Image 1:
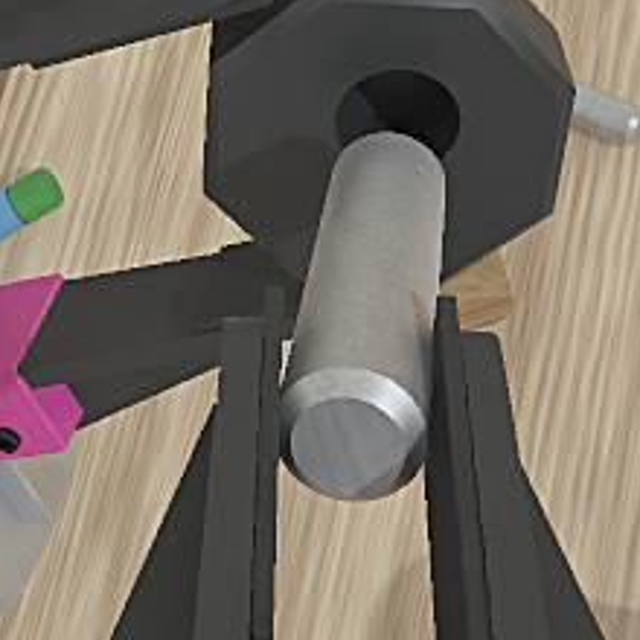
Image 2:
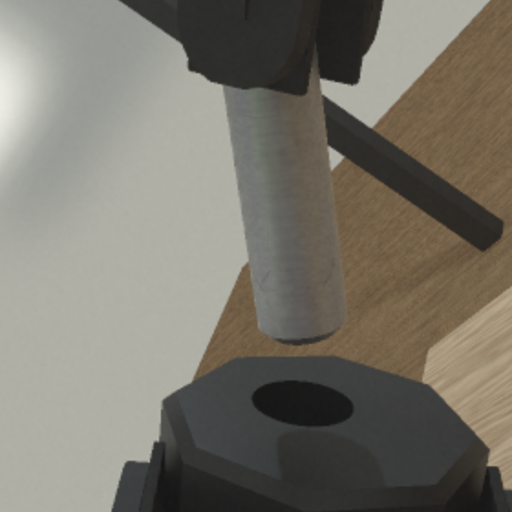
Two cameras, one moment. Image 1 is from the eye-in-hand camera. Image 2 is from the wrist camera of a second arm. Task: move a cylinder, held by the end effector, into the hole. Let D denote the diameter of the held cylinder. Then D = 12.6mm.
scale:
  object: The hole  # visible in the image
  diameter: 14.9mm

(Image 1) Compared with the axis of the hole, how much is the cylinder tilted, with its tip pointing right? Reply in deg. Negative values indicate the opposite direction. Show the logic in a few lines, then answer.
Tip at (389,178)
50 mm back along its center line: (349,437)
If it were straight, that would be at (426,532)
The difference has a component of 65.1 px left
At about 12.23 px/mm, that's 65.1 / 12.23 = 5.3 mm
Its back end leans asin(5.3 / 50) = 6° that way, so its tip points right
Final answer: 6
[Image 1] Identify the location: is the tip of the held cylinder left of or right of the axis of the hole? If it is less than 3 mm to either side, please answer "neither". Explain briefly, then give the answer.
Tip at (389,178), hole at (397,123)
Gap along the axis ≈ 11.6 mm
Pushed straight in, it lands at (383,121)
Its miss has a component of 13.9 px left
Scale that way ≈ 8.5 px/mm
Offset = 13.9 / 8.5 = 1.6 mm
Final answer: neither
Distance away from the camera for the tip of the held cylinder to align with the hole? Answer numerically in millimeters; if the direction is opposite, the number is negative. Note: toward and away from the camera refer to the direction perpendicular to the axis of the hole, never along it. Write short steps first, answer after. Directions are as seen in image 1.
Image 1: tip at (389,178), hole at (397,123)
Image 2: tip at (304,331), hole at (302,402)
Let g be the gap along the axis, d the offset away from image 1's camera, and s the offset to the right in image 1
s ≈ -1.6 mm
In image 1 it looks 6.0 mm out along the axis: 0.56 g + 0.83 d + 0.01 s = 6.0
In image 2 it looks 9.8 mm out along the axis: 0.9 g - 0.11 d + 0.41 s = 9.8
Solving: g = 11.6 mm, d = -0.5 mm
Final answer: 0.5
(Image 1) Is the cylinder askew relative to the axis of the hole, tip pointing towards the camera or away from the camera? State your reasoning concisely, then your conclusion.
Tip at (389,178)
50 mm back along its center line: (349,437)
If it were straight, that would be at (426,532)
The difference has a component of 88.9 px towards the camera
At about 8.89 px/mm, that's 88.9 / 8.89 = 10.0 mm
Its back end leans asin(10.0 / 50) = 12° that way, so its tip points away from the camera
Final answer: away
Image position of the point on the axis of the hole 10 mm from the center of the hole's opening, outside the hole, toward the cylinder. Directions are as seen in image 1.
(403,172)
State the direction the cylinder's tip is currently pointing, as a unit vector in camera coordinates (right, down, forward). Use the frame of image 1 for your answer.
[0.16, -0.30, 0.94]
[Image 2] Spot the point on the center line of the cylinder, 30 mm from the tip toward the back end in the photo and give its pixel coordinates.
(276,121)
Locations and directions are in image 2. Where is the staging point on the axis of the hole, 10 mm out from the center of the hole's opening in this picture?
(309,338)
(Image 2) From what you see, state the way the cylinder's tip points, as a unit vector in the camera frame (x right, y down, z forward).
[0.14, 0.95, 0.29]
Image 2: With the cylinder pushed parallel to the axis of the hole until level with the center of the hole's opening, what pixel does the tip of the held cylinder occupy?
(296,406)
